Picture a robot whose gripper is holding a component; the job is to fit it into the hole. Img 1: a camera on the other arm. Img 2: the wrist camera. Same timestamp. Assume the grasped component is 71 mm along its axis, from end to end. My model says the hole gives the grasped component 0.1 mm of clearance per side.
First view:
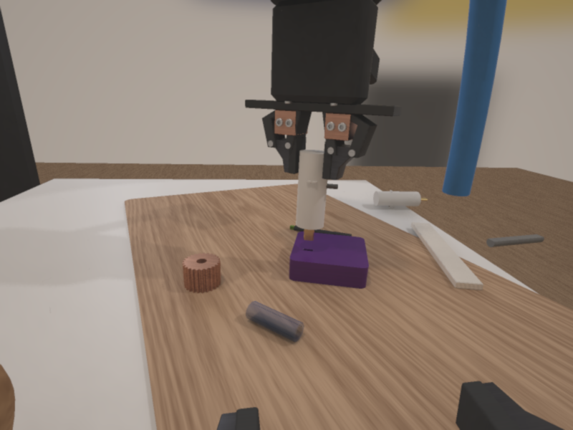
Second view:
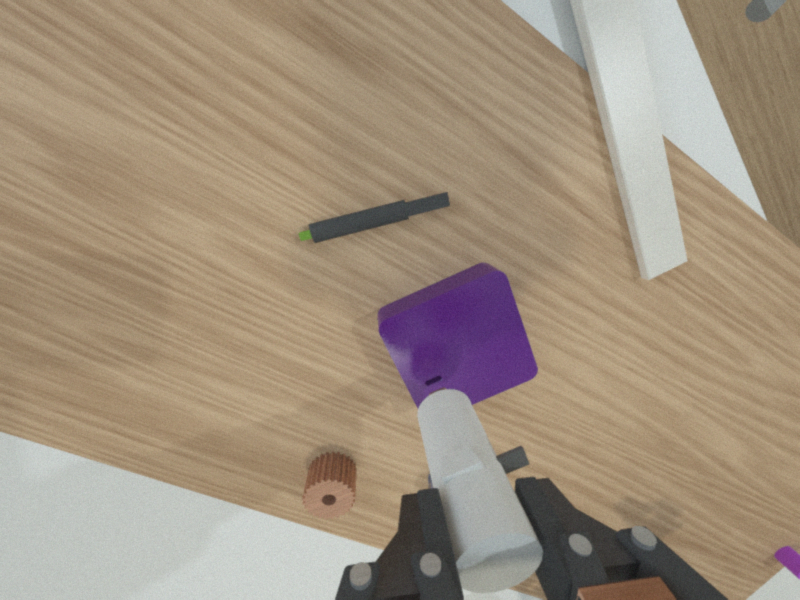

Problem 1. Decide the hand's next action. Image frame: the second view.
It's lined up and straight, so slide it straight in.
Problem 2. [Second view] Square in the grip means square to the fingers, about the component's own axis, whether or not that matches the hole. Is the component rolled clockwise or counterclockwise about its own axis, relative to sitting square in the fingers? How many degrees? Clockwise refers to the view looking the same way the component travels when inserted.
Counterclockwise, 21°
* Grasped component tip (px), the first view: (308, 239)
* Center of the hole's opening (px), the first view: (307, 249)
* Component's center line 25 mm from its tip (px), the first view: (310, 210)
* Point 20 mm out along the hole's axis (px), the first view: (309, 227)
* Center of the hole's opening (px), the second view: (433, 380)
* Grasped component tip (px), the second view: (437, 392)
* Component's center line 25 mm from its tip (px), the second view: (451, 431)
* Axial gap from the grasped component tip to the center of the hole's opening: 8.9 mm
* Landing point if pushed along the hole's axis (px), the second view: (433, 381)
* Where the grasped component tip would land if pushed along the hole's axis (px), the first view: (307, 249)
